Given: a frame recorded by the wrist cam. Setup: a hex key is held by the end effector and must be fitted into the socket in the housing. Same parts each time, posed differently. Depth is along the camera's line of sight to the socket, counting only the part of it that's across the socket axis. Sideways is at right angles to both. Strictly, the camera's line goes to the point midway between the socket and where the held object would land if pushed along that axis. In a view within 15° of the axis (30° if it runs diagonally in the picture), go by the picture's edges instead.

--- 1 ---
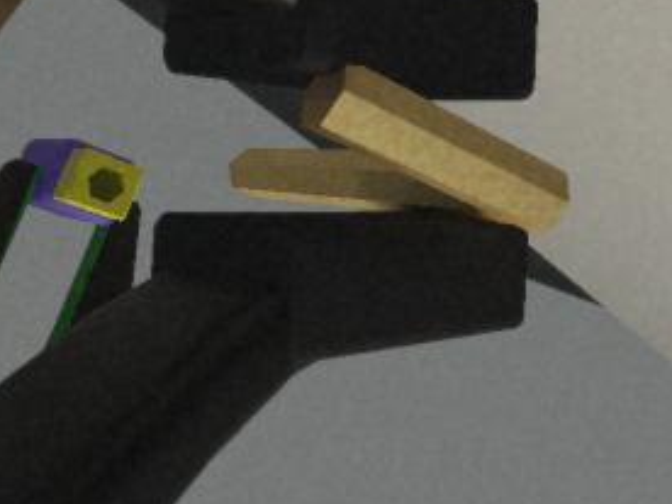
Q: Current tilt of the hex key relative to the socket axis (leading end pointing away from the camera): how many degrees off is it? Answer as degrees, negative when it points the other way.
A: 0
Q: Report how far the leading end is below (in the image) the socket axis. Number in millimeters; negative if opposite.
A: -3.6
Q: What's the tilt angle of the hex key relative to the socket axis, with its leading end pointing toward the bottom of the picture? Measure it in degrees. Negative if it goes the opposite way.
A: 0
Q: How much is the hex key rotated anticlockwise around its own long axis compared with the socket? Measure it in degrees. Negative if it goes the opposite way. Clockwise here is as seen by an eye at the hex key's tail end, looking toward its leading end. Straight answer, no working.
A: 0
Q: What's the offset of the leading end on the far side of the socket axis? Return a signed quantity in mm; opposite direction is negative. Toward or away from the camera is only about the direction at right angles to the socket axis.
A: +0.8
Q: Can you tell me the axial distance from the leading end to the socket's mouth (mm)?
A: 56.0 mm

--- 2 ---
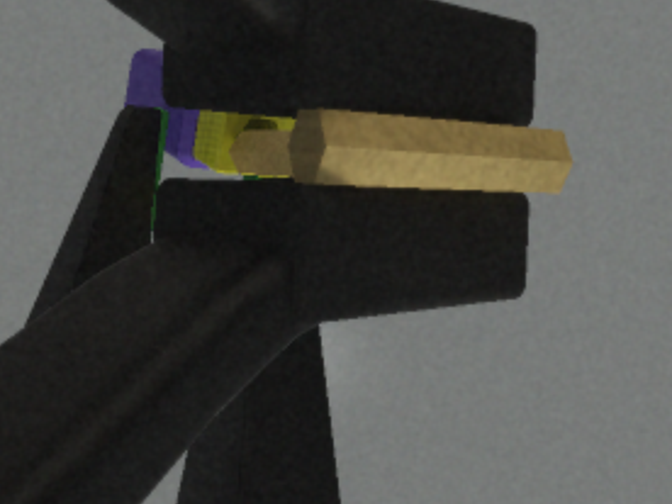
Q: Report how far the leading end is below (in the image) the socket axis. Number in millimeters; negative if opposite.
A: +1.9
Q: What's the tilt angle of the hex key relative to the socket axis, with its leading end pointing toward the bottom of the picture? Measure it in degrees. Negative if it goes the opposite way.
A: +11
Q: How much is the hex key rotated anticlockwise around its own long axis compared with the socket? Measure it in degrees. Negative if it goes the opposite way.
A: +1
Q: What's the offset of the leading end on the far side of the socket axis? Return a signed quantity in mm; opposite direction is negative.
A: -0.5
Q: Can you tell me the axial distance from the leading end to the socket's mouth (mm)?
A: 0.6 mm

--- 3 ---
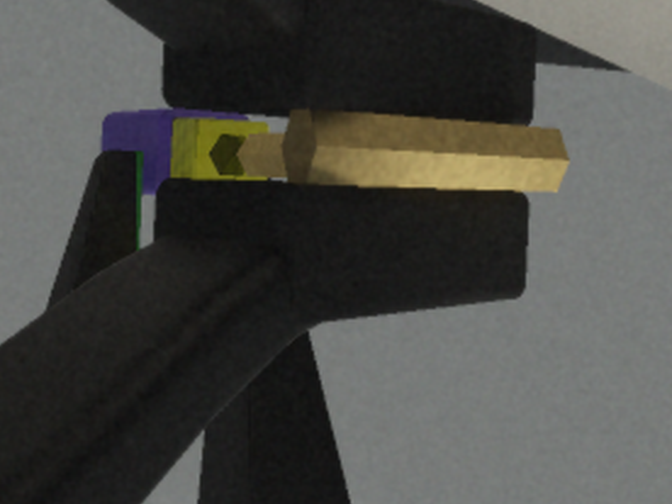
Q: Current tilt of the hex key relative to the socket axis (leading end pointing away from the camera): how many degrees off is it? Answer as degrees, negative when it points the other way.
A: +2
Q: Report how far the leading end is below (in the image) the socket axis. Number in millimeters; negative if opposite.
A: -0.1
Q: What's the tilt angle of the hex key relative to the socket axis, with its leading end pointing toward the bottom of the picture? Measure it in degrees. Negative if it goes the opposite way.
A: 0
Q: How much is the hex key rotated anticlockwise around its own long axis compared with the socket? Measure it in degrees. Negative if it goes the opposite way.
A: 0
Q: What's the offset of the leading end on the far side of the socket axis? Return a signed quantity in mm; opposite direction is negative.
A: 0.0
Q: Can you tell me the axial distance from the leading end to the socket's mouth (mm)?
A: 8.7 mm

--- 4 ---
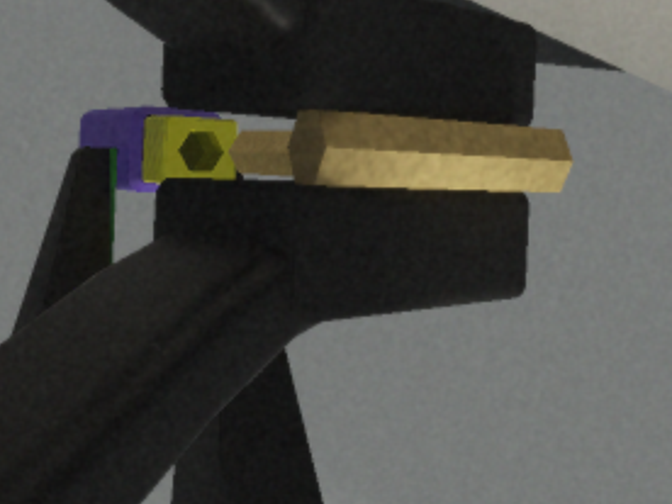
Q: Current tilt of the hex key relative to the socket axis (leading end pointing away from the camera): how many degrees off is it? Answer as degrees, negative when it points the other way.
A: 0
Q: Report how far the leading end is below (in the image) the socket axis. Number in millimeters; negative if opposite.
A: 0.0
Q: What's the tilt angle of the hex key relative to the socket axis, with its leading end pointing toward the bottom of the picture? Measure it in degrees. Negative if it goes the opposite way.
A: 0
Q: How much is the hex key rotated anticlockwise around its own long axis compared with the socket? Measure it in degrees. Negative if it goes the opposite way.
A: 0
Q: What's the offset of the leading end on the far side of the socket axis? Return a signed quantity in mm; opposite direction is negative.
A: 0.0
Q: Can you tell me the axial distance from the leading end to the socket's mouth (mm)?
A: 16.7 mm

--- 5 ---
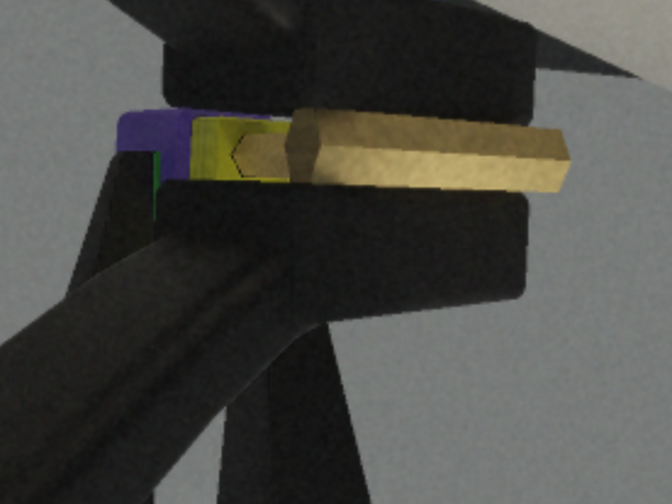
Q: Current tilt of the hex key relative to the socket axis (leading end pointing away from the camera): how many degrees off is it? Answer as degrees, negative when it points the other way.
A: 0
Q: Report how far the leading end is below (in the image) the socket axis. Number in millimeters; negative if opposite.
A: 0.0
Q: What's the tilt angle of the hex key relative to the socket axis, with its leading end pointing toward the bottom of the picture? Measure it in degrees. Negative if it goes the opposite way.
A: 0
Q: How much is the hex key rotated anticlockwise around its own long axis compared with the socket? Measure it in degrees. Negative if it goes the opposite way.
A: 0
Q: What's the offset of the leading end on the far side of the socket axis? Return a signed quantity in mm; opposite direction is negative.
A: 0.0
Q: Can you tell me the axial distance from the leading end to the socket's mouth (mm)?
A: 0.2 mm

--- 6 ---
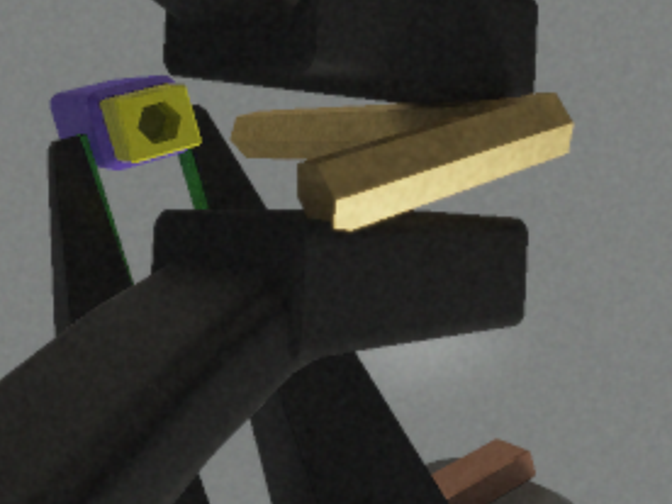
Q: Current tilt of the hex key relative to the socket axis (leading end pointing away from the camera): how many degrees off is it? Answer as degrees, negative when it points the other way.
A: -2
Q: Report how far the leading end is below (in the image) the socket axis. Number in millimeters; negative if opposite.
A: +1.1
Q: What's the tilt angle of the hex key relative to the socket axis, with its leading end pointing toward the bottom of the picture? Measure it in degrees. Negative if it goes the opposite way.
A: +1
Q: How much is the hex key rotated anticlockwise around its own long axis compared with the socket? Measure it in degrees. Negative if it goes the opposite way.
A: -1
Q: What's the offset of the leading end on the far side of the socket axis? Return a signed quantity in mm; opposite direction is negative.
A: +4.0
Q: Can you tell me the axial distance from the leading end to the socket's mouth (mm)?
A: 25.3 mm

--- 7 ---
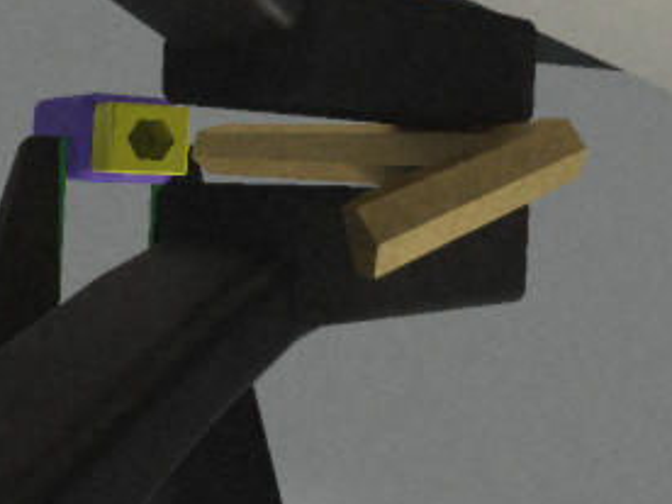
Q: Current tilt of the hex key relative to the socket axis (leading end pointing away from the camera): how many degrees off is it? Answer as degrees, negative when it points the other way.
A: -7
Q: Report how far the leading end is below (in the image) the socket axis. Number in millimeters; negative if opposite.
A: +1.2
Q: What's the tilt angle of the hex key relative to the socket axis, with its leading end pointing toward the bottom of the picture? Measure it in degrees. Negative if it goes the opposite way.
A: 0
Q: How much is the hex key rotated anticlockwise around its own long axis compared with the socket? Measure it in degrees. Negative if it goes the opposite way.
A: +20
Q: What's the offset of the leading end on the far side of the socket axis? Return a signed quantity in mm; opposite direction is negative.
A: +1.8
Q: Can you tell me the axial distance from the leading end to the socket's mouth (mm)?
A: 17.1 mm

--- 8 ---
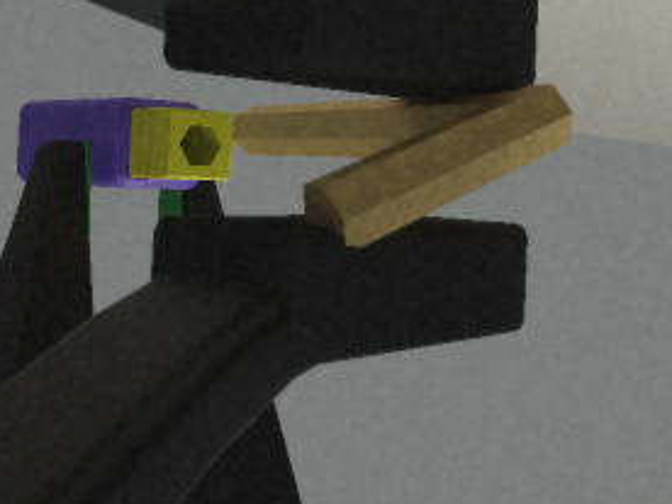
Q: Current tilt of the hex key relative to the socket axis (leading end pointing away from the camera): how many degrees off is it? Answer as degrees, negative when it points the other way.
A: +14
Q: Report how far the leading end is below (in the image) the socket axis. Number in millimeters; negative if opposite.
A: -1.9
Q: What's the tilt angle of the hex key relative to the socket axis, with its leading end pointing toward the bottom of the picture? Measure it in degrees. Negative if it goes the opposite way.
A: 0
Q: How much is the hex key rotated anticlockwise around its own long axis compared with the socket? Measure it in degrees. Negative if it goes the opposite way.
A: +24
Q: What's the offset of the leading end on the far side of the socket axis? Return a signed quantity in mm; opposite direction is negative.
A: -0.7
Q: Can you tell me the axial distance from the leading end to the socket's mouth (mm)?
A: 11.7 mm
